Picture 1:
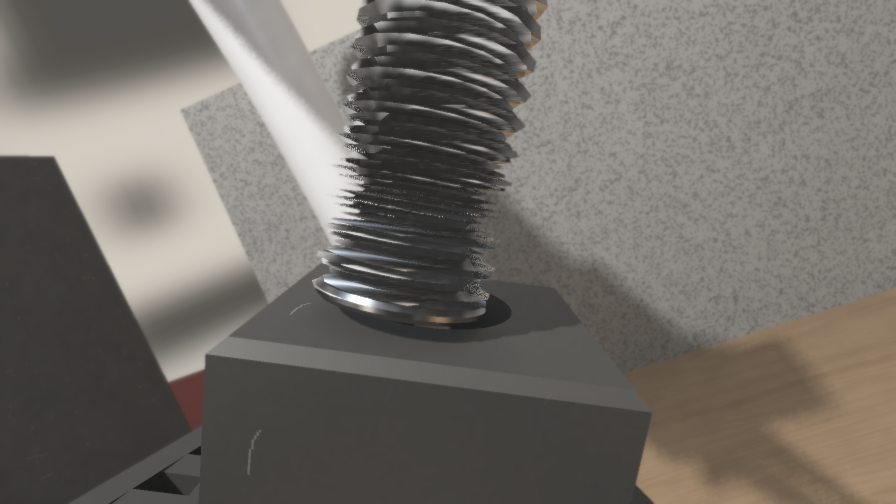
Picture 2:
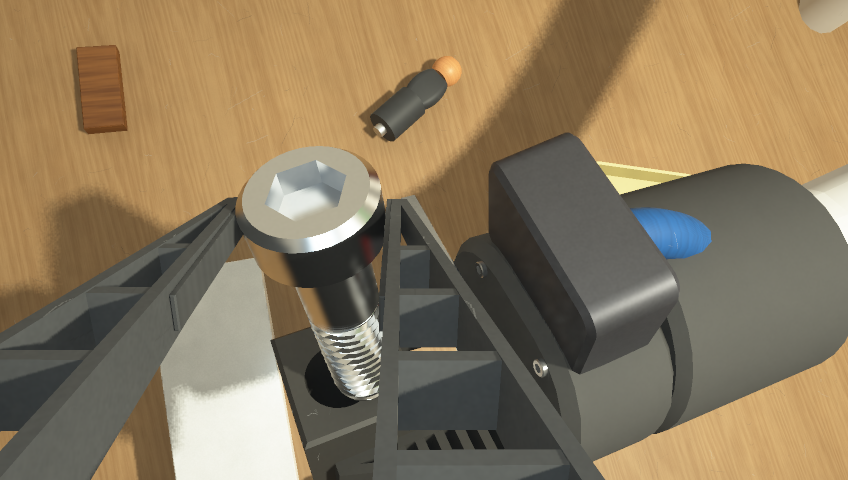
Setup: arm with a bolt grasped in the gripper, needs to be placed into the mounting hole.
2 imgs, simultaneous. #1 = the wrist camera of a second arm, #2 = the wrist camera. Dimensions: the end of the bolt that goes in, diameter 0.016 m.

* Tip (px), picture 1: (400, 303)
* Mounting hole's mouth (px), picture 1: (427, 298)
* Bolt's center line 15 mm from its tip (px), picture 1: (430, 137)
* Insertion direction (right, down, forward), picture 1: [-0.13, 0.97, 0.19]
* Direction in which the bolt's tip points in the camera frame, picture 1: [-0.18, 0.98, 0.08]
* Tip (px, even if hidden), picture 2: (365, 372)
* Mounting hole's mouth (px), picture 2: (340, 374)
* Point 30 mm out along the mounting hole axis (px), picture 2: (329, 307)
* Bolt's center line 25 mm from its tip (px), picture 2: (347, 317)
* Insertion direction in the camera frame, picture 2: [-0.03, 0.64, 0.77]
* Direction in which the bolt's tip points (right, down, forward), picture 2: [0.09, 0.64, 0.76]
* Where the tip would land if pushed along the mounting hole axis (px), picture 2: (366, 374)
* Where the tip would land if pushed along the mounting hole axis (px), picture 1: (399, 313)
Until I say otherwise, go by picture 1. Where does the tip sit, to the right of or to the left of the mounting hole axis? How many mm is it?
3 mm left
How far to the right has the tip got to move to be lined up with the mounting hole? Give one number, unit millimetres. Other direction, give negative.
3
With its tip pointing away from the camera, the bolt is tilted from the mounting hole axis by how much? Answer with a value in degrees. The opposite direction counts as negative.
-6
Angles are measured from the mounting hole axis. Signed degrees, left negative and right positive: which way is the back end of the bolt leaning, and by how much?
+3°
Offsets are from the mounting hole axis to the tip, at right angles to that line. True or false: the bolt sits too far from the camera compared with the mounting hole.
False
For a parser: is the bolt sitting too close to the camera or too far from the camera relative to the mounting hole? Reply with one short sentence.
It is too close to the camera.
